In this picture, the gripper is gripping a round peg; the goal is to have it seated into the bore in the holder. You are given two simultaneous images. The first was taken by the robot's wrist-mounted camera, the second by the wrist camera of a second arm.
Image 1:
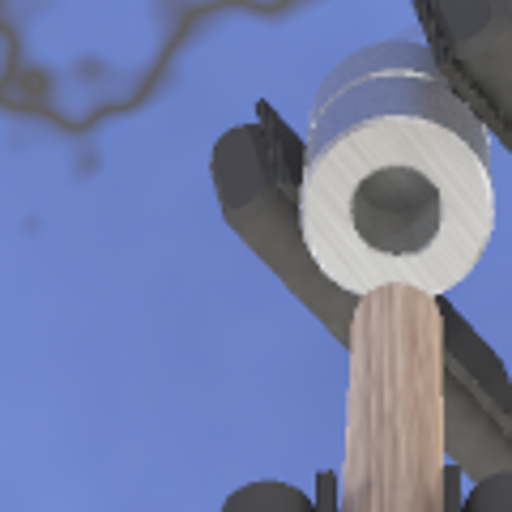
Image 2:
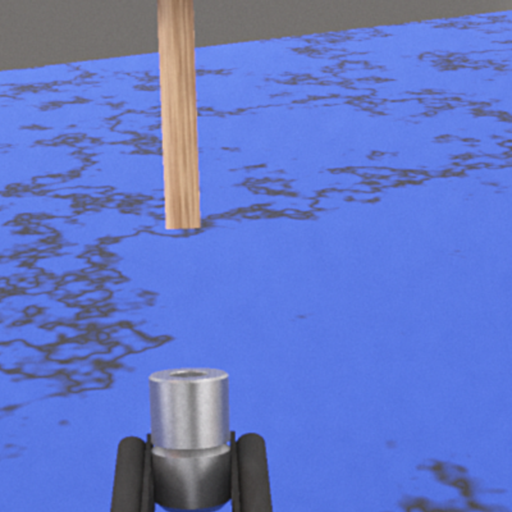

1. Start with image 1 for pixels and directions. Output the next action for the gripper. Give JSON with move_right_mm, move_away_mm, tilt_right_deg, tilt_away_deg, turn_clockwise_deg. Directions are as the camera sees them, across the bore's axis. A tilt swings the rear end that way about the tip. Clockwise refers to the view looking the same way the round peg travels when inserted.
{"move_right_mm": -0.2, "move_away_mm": -0.2, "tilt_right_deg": 0, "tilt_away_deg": 0, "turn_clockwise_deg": 0}
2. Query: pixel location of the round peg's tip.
[397, 324]
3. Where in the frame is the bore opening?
[396, 212]
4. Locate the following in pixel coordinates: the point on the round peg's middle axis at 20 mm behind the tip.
[394, 432]
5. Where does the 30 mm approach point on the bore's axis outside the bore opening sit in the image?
[394, 348]
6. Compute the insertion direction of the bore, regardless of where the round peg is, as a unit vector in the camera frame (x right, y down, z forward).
[0.00, -0.40, 0.92]
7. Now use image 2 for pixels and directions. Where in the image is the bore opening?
[188, 373]
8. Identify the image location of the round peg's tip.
[183, 228]
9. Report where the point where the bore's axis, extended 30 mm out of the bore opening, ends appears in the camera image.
[182, 195]
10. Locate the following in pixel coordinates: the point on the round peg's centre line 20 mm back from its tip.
[178, 101]
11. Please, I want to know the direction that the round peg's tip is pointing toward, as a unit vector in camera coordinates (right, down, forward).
[0.03, 0.97, 0.25]
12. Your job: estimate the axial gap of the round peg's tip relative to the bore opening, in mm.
24.6 mm
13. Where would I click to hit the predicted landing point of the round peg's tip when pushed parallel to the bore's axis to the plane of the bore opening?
[188, 374]
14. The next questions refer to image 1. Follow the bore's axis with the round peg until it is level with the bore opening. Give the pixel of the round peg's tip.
[399, 215]
